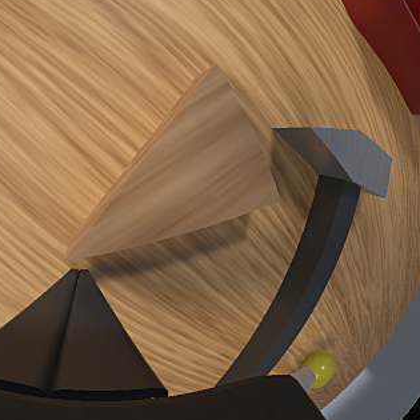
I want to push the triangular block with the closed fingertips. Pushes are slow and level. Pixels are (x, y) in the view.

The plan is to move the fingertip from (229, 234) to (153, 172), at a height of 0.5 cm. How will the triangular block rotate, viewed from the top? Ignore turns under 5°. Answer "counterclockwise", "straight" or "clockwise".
clockwise
